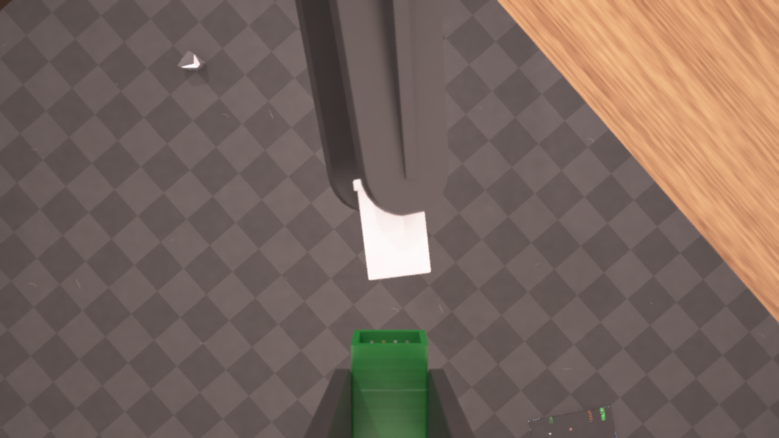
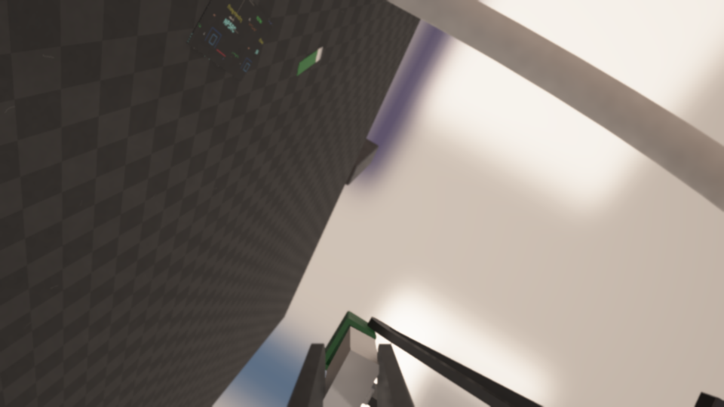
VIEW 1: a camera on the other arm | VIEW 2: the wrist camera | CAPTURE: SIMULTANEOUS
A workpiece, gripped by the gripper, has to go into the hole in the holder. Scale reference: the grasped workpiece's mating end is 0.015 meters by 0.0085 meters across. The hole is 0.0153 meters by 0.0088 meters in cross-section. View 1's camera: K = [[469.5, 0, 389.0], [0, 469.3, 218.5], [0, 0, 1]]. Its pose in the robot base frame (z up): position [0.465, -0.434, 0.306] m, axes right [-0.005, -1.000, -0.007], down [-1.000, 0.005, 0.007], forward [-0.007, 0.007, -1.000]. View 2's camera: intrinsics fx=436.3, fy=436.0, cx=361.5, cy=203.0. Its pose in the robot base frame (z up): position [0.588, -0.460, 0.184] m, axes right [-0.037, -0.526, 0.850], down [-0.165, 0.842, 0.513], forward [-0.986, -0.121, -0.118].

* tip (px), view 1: (398, 272)
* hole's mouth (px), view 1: (389, 337)
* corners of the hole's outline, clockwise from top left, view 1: (360, 331), (418, 331), (421, 343), (357, 343)
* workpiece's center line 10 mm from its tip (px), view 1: (394, 233)
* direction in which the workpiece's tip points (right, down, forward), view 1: [0.11, 0.98, 0.14]
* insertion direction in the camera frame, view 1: [0.00, 1.00, 0.08]
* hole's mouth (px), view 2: (348, 350)
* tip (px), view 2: (351, 354)
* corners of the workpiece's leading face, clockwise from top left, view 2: (350, 326), (375, 339), (351, 383), (326, 369)
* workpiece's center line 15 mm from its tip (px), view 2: (350, 373)
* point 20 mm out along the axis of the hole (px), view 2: (348, 364)
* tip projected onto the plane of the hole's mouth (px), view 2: (350, 344)
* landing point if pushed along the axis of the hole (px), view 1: (398, 336)

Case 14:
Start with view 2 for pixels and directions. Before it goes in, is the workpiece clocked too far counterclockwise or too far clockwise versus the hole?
counterclockwise

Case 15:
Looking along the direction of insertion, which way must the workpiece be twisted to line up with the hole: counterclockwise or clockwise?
clockwise

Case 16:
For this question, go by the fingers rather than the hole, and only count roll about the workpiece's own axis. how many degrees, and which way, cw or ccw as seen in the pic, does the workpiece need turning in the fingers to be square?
28° ccw

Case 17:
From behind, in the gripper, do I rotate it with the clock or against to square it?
against

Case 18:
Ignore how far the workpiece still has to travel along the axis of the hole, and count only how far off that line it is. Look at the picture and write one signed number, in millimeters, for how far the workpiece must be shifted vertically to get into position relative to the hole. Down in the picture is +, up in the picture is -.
+2.1 mm

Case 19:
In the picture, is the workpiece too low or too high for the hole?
It's too high in the picture.

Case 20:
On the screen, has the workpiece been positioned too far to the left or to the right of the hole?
It has been positioned too far to the right.

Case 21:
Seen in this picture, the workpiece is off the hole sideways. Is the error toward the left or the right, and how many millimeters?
Toward the right, 0.9 mm

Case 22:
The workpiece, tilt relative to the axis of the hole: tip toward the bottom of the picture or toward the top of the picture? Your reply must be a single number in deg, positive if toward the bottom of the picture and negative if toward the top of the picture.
-8

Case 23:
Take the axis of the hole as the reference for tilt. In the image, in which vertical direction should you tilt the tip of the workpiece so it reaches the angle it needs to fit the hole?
Down

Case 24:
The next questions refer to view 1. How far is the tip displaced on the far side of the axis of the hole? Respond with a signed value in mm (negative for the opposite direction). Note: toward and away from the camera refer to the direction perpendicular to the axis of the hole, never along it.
0.4
